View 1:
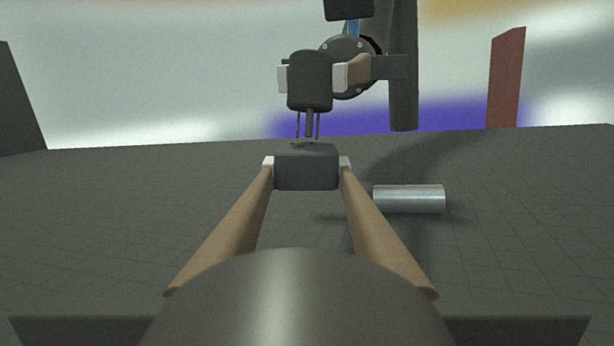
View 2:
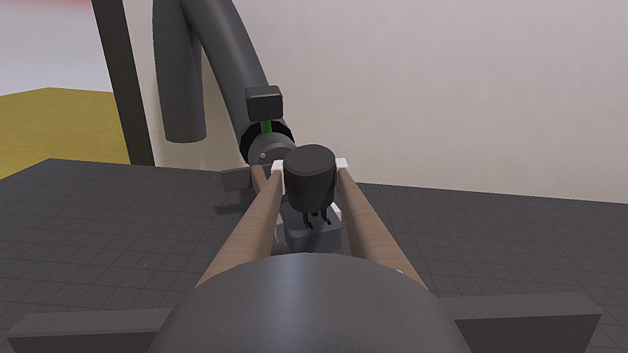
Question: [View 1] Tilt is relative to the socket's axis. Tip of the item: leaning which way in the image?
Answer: Left

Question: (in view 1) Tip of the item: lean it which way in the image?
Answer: Right

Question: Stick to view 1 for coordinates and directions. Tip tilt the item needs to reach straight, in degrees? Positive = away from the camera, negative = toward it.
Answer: +13°

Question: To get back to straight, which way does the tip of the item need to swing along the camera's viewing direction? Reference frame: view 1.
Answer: Away from the camera

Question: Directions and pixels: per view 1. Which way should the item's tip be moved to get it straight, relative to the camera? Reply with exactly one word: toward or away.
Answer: away

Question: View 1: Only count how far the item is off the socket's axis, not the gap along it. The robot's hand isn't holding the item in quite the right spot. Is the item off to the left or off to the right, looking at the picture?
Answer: It's off to the right.

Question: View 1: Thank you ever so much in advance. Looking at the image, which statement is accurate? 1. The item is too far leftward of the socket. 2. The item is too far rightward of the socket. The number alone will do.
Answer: 2
